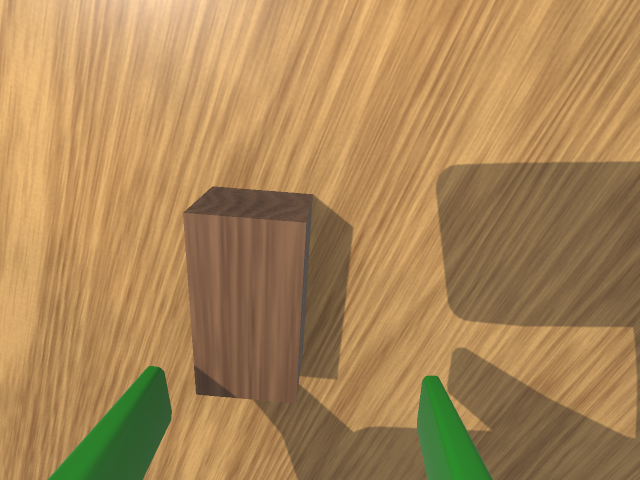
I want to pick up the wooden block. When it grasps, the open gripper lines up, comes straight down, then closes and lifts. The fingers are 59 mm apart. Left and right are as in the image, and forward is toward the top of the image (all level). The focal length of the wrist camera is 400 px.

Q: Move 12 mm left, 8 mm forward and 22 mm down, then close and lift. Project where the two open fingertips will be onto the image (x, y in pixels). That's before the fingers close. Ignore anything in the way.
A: (155, 312) and (365, 317)

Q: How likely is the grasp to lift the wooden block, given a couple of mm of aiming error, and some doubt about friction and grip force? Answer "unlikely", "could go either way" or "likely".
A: likely

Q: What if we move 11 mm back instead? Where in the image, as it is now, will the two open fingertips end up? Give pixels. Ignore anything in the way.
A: (175, 426) and (415, 436)

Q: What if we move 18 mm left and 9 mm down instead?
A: (113, 365) and (341, 372)

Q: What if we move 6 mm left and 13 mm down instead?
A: (163, 356) and (385, 363)
